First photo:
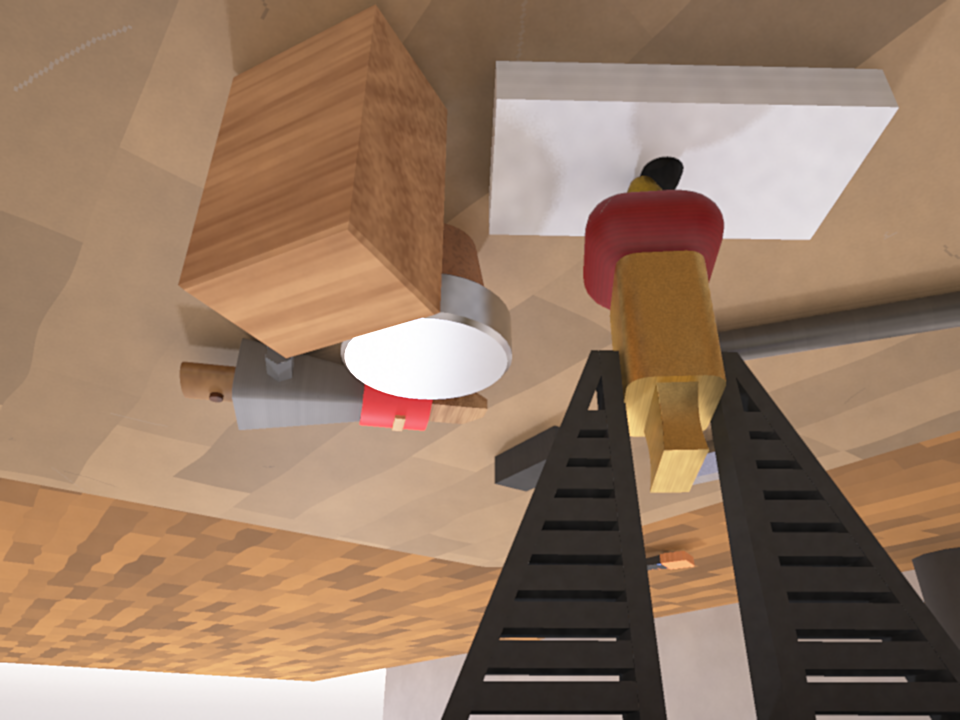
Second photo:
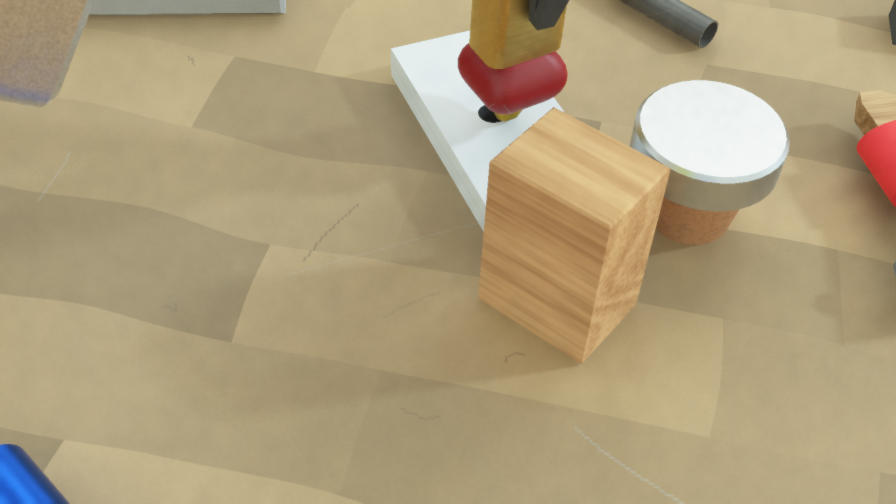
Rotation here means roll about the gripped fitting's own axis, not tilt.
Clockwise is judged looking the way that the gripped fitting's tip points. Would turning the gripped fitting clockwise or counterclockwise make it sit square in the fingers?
clockwise

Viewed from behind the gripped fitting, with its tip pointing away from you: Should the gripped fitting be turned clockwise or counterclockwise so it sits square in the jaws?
clockwise

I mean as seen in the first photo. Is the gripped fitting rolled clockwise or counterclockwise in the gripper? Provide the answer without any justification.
counterclockwise
